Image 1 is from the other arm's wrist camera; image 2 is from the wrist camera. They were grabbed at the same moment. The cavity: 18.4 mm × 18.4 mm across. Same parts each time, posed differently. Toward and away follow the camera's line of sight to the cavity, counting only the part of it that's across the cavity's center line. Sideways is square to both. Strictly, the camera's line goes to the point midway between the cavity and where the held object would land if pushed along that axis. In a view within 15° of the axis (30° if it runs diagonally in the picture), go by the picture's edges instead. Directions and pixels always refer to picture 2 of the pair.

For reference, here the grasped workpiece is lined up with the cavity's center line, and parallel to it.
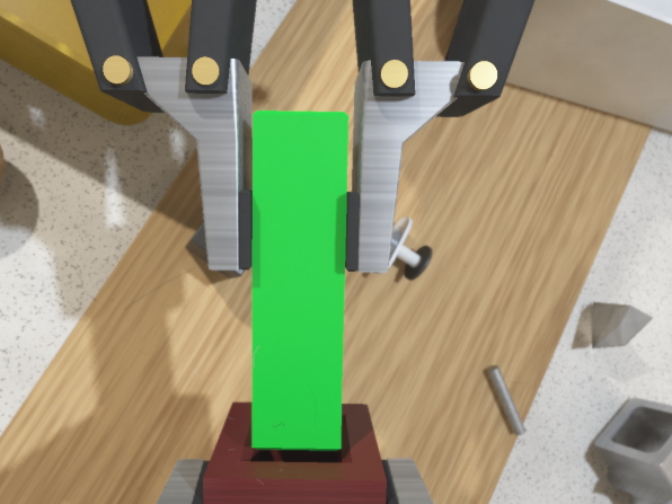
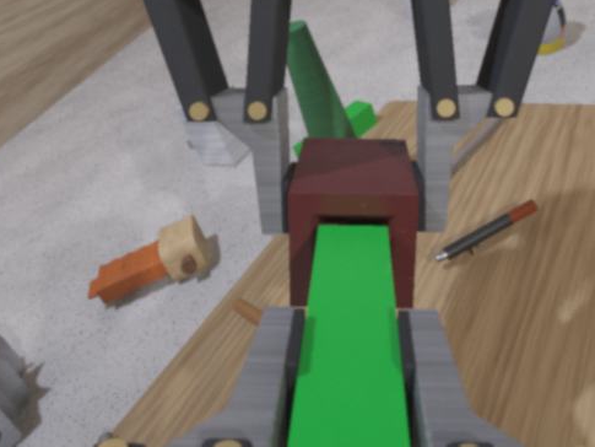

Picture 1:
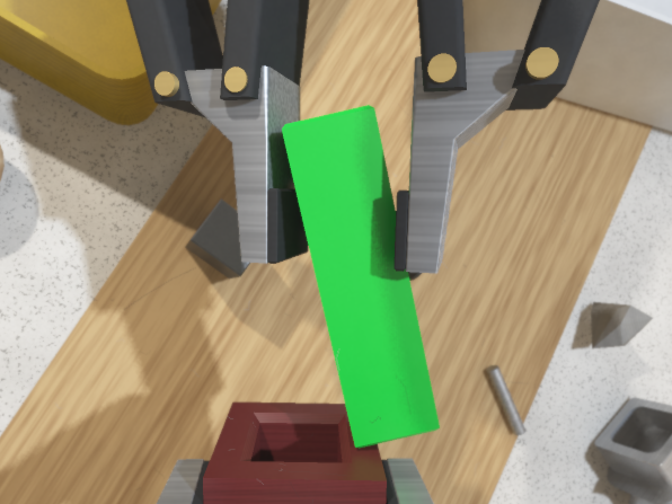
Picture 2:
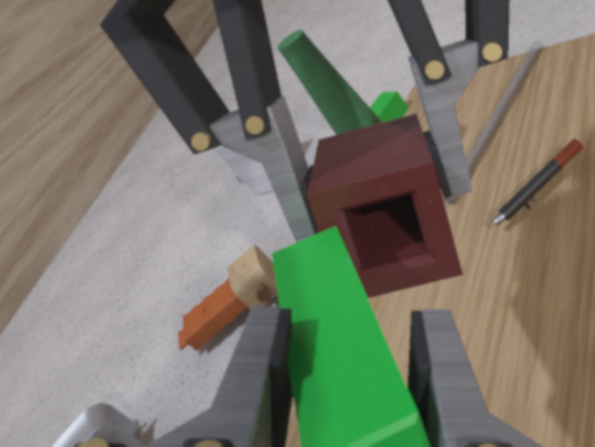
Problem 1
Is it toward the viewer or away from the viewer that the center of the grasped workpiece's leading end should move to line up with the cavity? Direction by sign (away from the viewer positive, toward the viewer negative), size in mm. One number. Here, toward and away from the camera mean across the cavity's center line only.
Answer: -8.0

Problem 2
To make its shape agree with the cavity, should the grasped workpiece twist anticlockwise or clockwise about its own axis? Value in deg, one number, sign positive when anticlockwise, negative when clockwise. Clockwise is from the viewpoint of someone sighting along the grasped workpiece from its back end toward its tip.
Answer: -2

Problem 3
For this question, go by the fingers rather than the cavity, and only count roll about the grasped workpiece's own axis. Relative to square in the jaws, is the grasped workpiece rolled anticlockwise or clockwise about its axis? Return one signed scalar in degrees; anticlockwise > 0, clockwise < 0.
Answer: 19

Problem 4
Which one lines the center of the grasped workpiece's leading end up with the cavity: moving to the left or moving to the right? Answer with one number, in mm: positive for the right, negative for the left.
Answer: 18.7

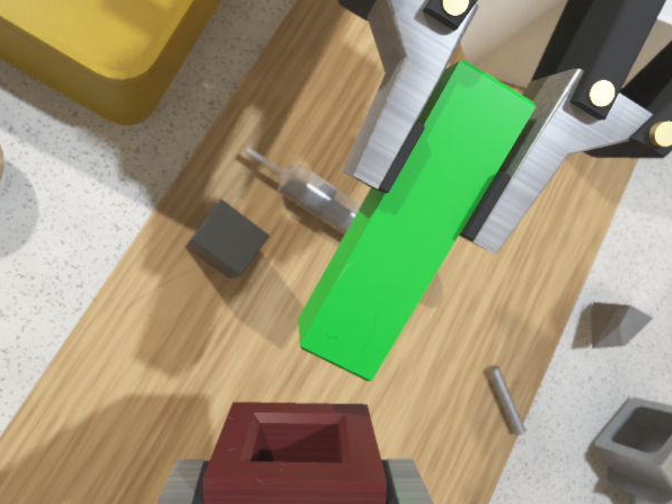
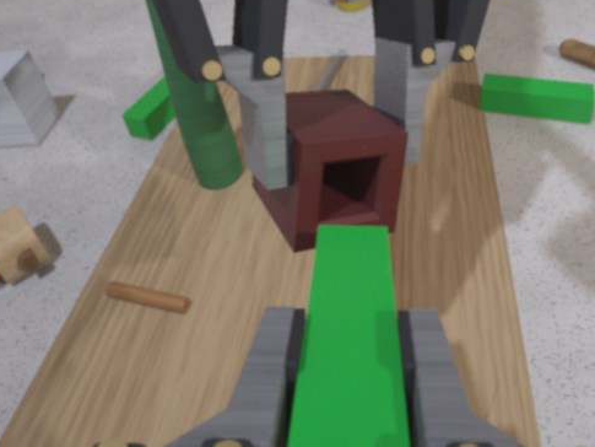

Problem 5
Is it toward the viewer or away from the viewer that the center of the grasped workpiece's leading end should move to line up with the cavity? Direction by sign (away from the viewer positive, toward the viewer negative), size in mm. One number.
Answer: -2.2

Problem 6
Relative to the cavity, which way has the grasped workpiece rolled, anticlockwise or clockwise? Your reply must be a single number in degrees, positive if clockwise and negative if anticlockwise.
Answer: -4

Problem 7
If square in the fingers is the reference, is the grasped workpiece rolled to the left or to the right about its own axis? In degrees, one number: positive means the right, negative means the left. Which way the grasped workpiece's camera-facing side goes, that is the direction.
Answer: 0

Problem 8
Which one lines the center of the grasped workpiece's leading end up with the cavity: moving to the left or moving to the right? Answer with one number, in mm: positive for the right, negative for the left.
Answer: 11.0

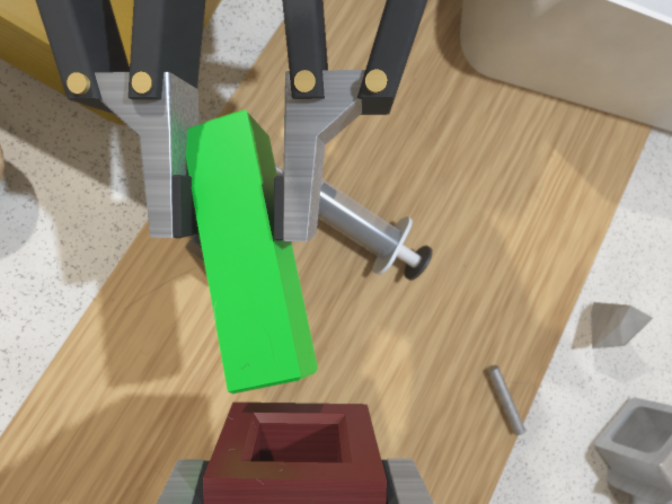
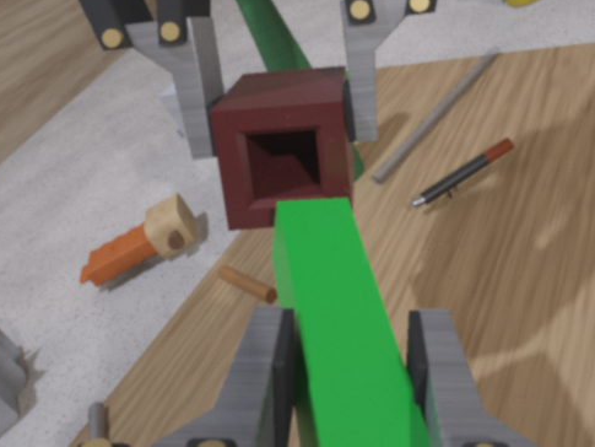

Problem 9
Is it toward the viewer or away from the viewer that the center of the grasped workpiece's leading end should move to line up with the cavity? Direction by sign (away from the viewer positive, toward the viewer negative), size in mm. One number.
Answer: -10.4

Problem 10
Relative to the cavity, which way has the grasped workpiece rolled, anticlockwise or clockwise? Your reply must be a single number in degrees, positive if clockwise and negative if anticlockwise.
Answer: 12

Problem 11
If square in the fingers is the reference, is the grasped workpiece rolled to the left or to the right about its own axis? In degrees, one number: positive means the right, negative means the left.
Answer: 8

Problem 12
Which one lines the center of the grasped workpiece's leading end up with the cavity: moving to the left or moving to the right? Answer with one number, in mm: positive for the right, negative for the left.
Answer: -9.7

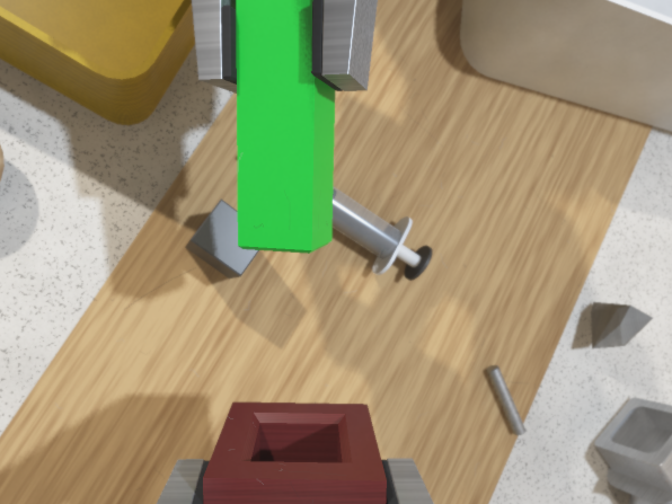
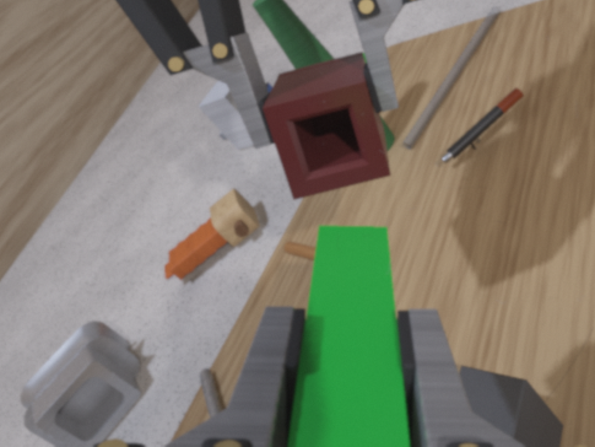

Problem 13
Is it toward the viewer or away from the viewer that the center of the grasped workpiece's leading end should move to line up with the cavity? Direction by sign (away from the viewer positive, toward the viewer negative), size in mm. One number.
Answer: -14.7

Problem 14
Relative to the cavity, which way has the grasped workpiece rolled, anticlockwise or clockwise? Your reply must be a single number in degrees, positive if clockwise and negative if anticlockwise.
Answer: 16

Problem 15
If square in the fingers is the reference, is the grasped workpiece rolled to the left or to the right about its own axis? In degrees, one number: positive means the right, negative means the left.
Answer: 0

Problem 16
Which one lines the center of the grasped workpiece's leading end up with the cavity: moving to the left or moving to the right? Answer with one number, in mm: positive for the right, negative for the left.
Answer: -8.6

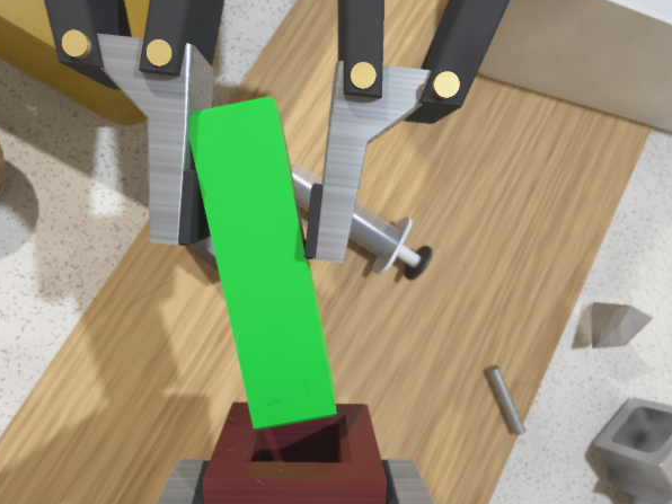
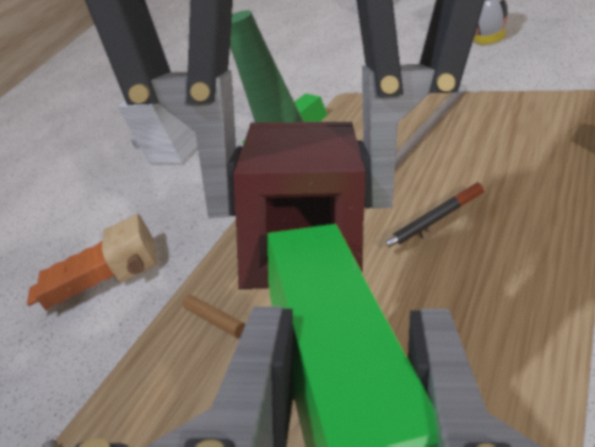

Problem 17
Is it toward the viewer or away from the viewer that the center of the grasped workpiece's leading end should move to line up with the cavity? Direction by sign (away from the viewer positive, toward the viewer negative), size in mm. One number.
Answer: -5.2

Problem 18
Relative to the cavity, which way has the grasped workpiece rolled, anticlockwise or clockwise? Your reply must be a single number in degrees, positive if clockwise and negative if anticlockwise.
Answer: 0

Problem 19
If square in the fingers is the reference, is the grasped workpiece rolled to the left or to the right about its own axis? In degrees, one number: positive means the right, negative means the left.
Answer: 0

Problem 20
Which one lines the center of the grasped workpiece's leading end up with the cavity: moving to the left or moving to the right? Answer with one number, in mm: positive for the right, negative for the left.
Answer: -0.5
